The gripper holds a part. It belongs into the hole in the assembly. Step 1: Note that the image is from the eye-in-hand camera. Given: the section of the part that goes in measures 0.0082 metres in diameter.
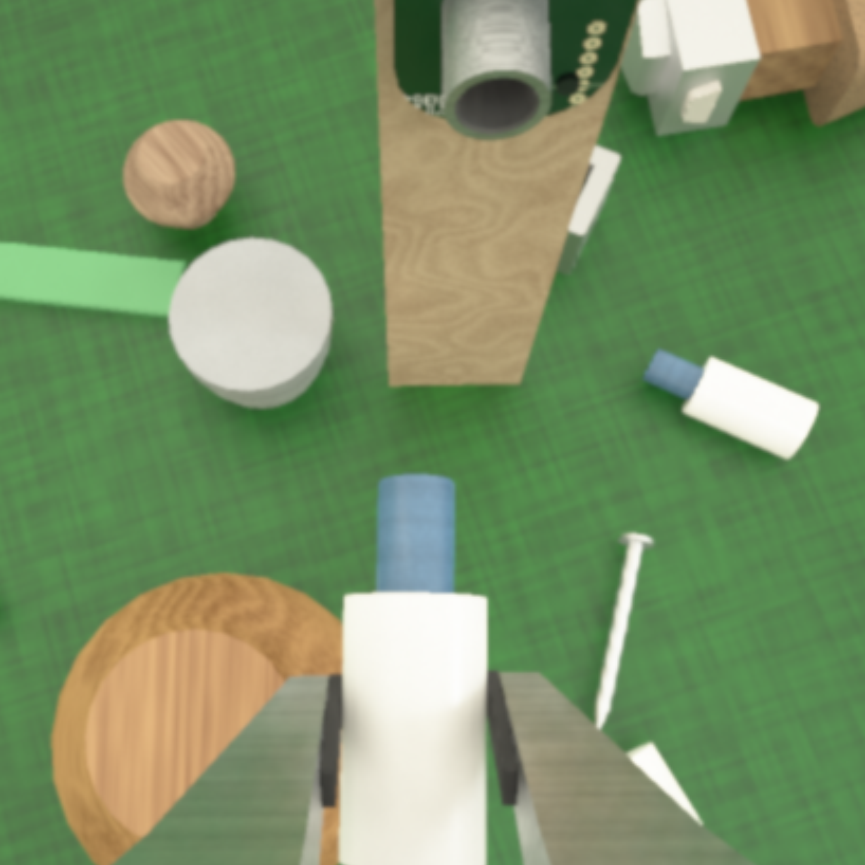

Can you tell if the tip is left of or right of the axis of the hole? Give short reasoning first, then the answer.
Tip at (416, 482), hole at (496, 106)
Gap along the axis ≈ 45.3 mm
Pushed straight in, it lands at (412, 106)
Its miss has a component of 84.1 px left
Scale that way ≈ 8.68 px/mm
Offset = 84.1 / 8.68 = 9.7 mm
=> Left
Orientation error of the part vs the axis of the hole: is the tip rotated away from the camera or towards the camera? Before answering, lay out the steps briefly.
If it were straight, the part would be seen about 74° from end-on
It's seen about 79° from end-on
Its back end leans 79 - 74 = 5° away from the camera, so its tip points towards the camera
=> Towards
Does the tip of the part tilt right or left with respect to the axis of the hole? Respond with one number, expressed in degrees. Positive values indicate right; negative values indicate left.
1
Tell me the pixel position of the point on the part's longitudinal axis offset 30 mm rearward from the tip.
(413, 766)
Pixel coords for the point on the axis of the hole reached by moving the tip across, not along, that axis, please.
(507, 482)
